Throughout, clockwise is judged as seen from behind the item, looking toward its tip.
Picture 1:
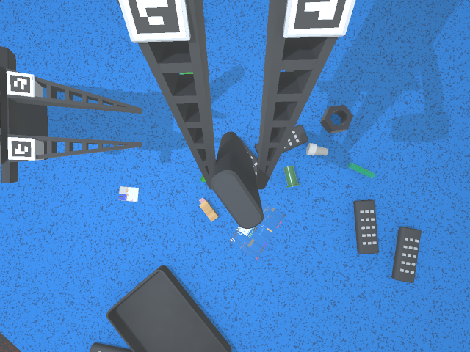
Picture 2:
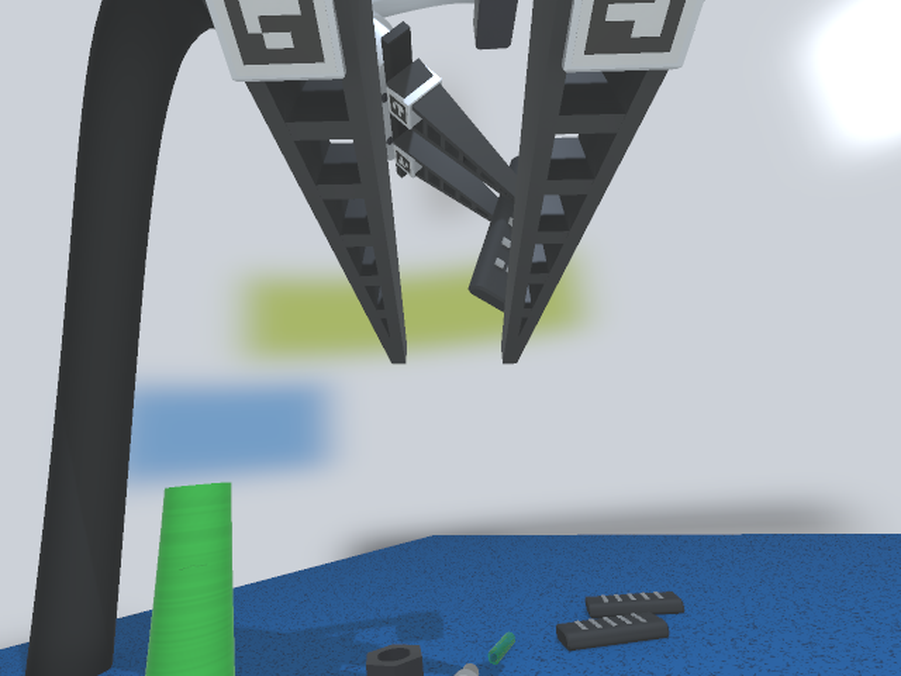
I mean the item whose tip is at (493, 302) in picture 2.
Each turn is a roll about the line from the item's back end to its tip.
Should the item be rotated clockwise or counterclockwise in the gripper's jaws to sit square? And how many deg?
Clockwise, 32 degrees

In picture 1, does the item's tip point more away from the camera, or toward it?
Away
